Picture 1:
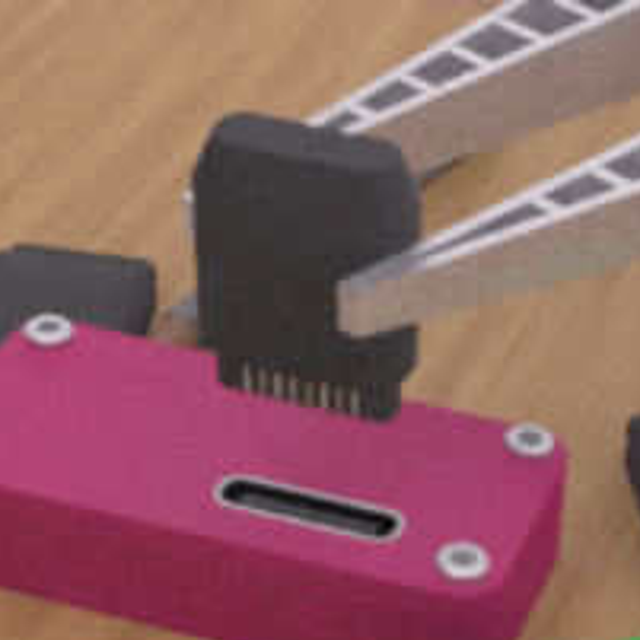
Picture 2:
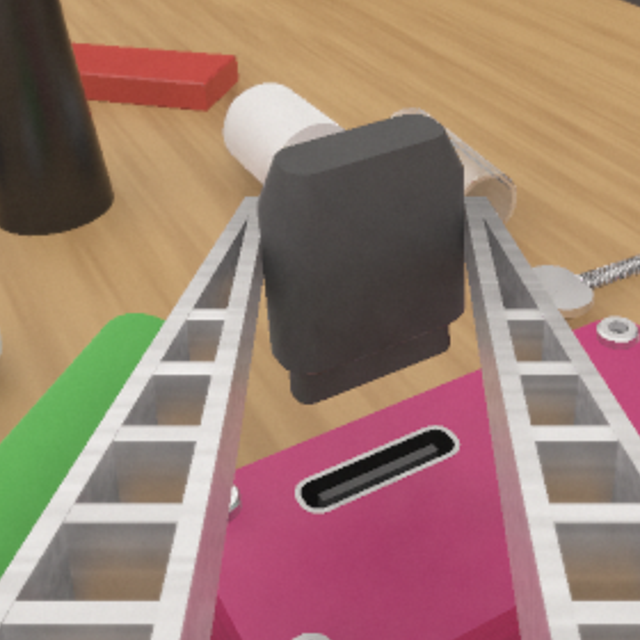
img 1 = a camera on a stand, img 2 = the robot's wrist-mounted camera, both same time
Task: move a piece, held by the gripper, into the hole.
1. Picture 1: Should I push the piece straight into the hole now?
Yes. It's lined up and straight, so push it straight in.

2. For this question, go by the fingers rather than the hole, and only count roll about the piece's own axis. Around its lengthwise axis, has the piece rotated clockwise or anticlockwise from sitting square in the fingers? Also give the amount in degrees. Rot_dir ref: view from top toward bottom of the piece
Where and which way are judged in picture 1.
29° anticlockwise
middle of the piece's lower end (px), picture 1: (308, 395)
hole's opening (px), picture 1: (309, 508)
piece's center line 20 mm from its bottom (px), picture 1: (307, 254)
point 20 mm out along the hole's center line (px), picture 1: (308, 379)
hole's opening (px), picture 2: (379, 467)
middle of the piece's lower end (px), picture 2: (372, 368)
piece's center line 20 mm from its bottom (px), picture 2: (365, 244)
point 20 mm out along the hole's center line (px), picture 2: (373, 355)
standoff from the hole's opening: 17.7 mm
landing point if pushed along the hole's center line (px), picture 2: (377, 467)
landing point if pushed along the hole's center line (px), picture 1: (309, 509)
